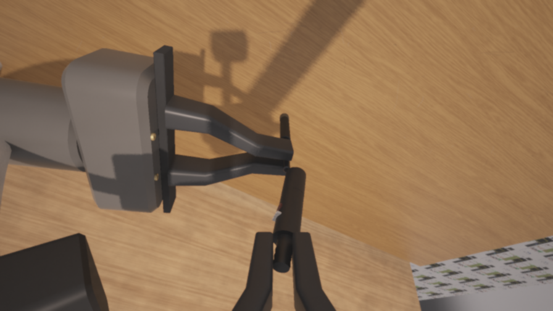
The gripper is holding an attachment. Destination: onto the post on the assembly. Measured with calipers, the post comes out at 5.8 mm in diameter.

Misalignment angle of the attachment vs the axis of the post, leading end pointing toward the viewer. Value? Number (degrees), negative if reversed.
-1

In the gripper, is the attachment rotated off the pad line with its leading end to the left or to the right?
right

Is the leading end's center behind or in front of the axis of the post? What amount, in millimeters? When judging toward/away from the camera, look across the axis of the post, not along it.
behind, 4.2 mm

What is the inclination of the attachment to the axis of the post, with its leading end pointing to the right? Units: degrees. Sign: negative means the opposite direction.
9

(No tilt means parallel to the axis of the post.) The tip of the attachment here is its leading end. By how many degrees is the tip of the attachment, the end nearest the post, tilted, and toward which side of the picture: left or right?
9° to the right
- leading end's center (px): (295, 175)
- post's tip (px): (286, 170)
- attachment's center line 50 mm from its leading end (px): (287, 224)
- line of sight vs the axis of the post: 36°
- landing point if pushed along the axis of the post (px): (295, 173)
